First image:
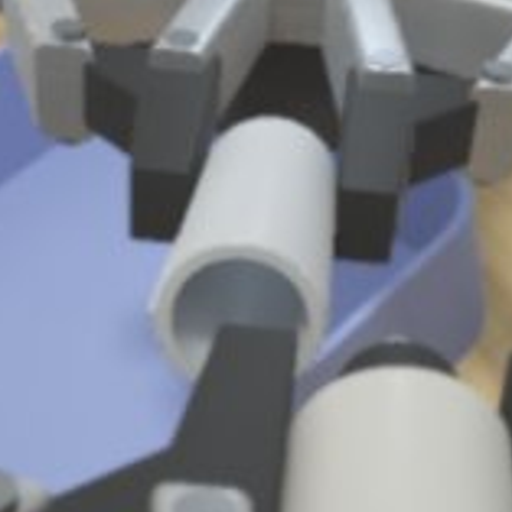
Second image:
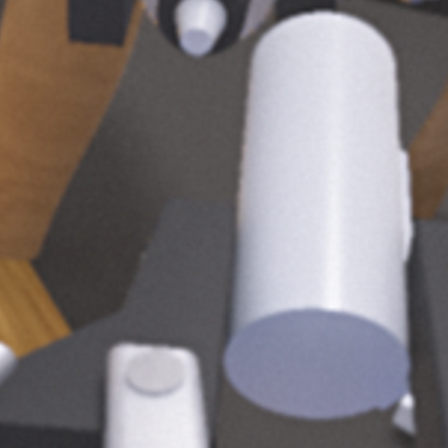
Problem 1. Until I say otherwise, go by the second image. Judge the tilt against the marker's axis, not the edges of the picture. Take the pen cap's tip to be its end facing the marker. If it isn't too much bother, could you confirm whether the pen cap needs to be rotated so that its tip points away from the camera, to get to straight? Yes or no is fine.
Yes
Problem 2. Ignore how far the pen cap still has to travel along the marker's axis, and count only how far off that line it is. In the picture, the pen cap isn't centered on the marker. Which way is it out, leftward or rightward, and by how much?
Rightward, 15 mm
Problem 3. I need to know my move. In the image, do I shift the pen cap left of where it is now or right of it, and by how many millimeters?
Left of it, 15 mm
